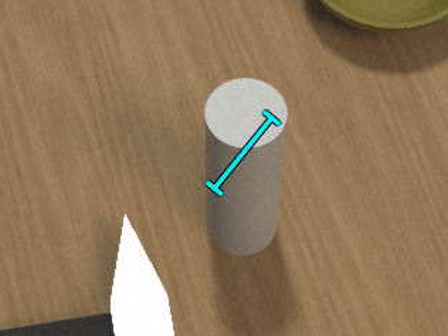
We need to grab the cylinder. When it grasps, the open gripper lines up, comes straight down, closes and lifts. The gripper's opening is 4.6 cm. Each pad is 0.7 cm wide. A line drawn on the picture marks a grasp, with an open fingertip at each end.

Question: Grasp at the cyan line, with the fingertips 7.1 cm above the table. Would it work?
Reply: Yes
